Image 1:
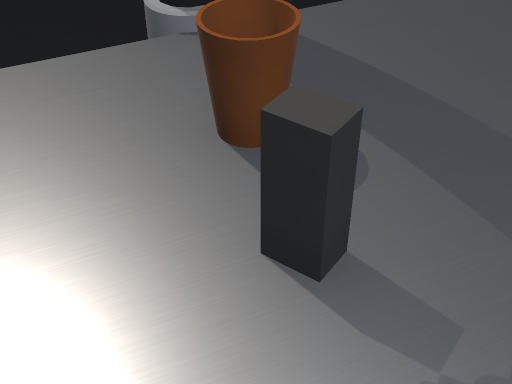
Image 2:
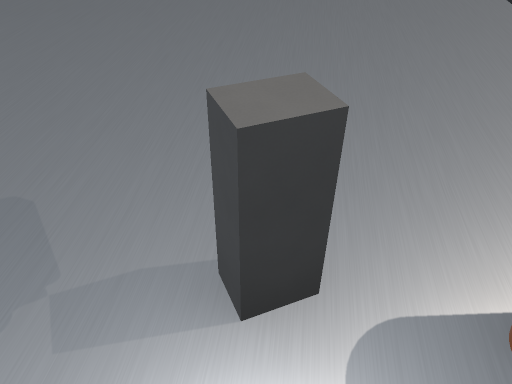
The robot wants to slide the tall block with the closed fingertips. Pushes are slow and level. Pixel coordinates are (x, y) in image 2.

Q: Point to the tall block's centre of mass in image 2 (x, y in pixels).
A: (270, 206)
